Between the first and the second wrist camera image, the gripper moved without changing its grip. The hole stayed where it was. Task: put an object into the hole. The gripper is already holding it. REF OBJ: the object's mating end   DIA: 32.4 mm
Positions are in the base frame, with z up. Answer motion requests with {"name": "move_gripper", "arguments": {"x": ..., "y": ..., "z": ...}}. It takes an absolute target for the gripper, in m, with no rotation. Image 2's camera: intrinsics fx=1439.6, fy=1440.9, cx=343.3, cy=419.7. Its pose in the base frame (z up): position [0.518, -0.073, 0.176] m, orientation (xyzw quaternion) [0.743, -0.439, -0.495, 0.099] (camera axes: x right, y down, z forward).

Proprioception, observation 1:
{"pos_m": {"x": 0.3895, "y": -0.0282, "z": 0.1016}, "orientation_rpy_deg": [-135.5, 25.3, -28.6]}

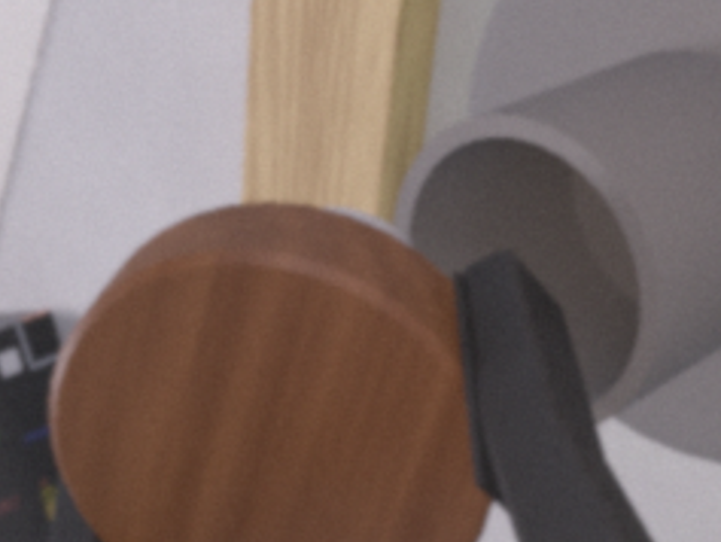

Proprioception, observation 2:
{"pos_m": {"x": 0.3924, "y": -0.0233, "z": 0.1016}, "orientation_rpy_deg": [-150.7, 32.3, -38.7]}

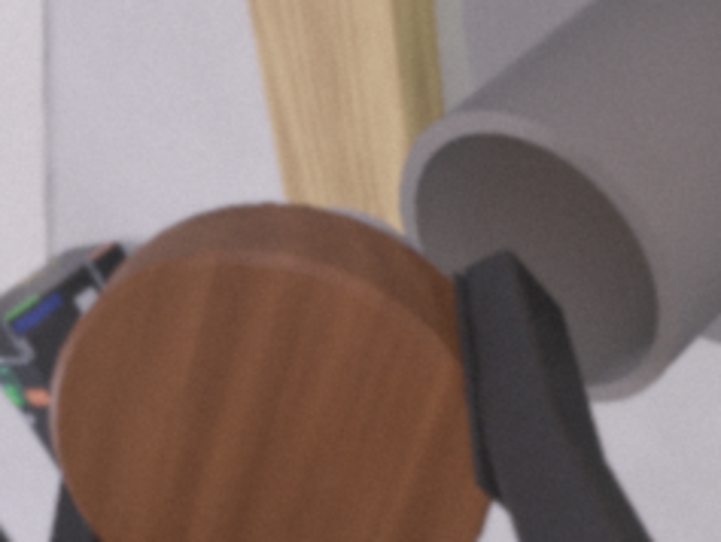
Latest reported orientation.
[-150.7, 32.3, -38.7]
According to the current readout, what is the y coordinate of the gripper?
-0.0233 m
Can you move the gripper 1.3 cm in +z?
{"name": "move_gripper", "arguments": {"x": 0.3924, "y": -0.0233, "z": 0.1146}}
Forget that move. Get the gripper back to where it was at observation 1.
{"name": "move_gripper", "arguments": {"x": 0.3895, "y": -0.0282, "z": 0.1016}}
